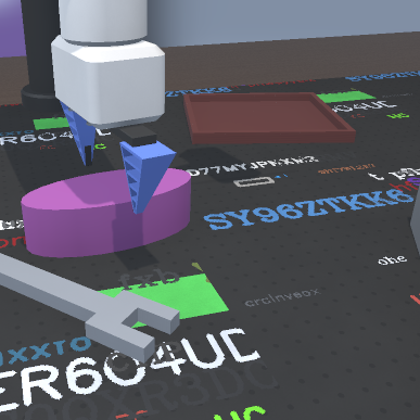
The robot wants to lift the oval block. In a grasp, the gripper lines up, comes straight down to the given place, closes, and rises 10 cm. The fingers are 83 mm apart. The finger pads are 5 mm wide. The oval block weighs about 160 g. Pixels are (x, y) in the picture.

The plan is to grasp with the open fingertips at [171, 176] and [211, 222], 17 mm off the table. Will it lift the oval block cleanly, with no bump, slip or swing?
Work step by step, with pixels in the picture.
Way in: clear.
The fingers overlap it by 18 mm from their tips.
They meet a corner or a slope.
That's too steep for friction to hold.
Answer: No.
